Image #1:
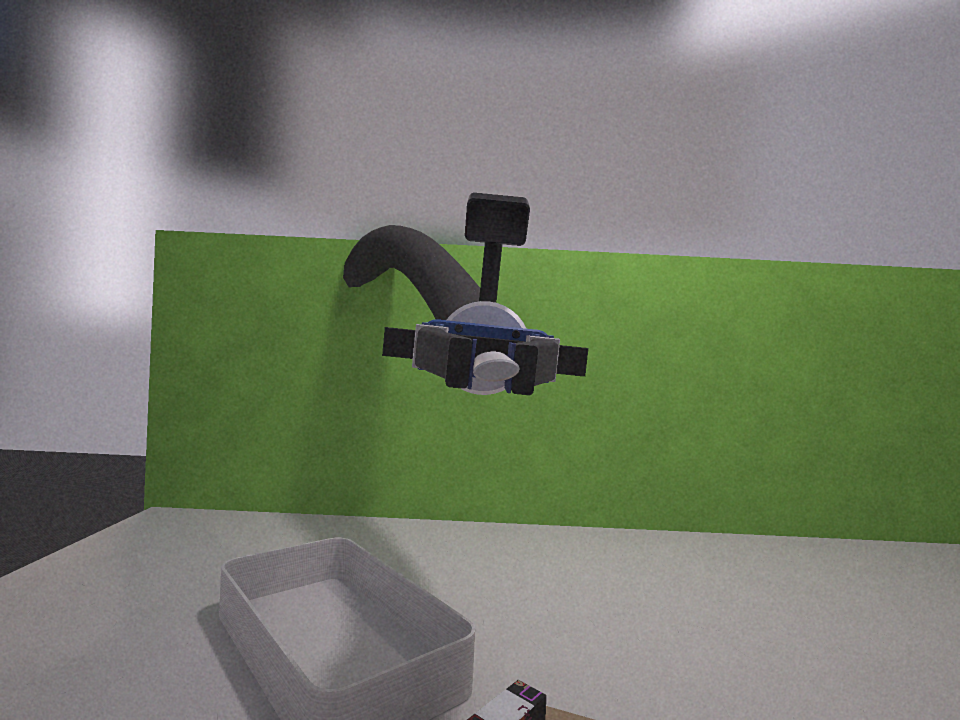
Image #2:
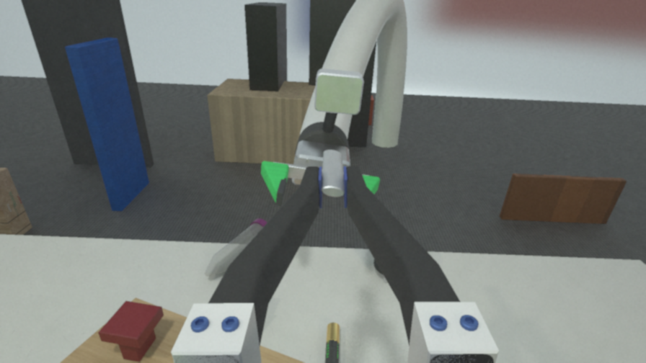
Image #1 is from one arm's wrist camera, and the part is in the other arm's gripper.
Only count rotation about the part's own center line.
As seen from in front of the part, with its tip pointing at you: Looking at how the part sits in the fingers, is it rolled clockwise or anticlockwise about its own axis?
Anticlockwise
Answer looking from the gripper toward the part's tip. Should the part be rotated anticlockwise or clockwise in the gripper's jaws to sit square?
Anticlockwise
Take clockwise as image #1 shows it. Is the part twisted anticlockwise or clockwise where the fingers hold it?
Anticlockwise
